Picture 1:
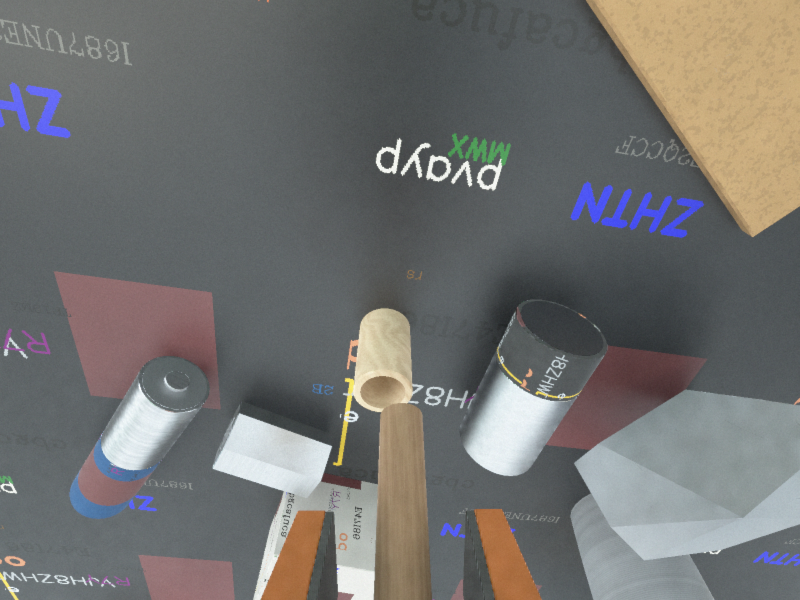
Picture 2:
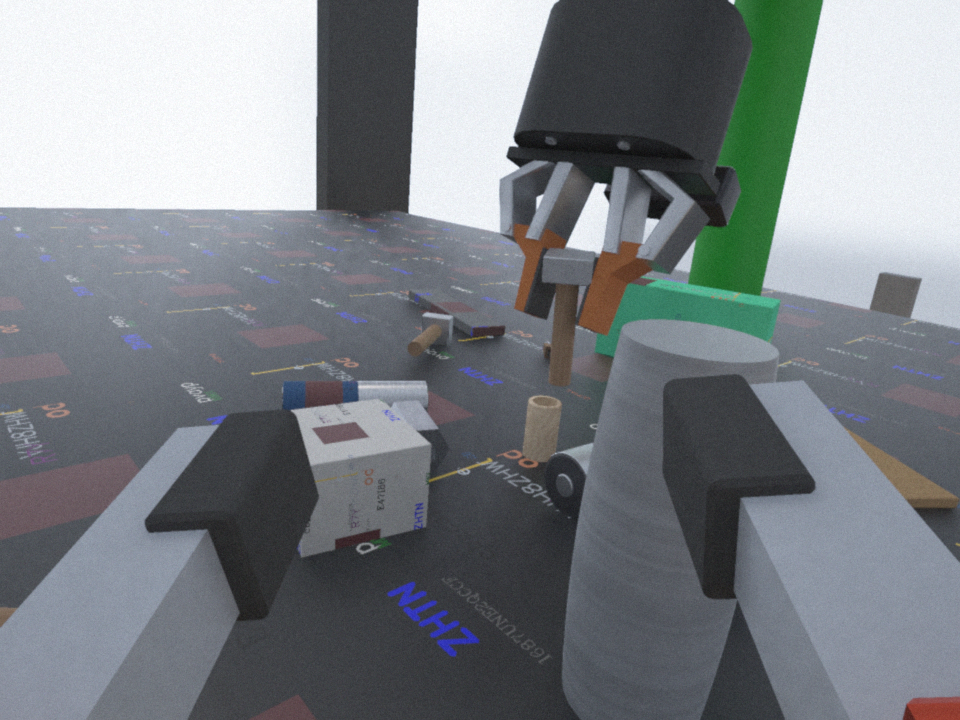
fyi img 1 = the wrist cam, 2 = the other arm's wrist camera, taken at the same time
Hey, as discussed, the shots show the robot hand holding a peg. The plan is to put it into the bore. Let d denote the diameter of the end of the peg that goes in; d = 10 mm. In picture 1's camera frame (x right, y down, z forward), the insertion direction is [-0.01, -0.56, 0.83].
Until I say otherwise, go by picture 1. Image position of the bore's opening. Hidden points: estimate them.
[382, 392]

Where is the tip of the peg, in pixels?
[401, 416]

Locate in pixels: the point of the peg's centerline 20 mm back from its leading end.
[402, 497]

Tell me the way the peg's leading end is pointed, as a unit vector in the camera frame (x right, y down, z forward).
[0.00, -0.62, 0.79]

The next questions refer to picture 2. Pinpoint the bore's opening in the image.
[545, 401]

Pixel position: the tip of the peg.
[559, 382]

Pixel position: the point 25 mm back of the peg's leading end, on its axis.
[563, 330]

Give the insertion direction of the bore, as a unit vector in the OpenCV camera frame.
[-0.08, 0.95, 0.30]

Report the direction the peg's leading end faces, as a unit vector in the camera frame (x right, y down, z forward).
[-0.03, 0.93, 0.36]

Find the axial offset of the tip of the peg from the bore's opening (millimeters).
10.4

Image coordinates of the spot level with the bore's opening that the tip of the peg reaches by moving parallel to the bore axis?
[556, 403]

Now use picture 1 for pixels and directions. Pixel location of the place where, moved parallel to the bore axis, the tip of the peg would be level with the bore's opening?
[401, 385]

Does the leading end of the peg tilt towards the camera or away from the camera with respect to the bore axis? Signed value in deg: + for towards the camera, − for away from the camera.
4

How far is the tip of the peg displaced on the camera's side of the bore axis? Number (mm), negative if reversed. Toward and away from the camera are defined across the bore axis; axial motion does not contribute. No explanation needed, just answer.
2.7

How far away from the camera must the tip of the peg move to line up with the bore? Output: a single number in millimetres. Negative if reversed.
2.7
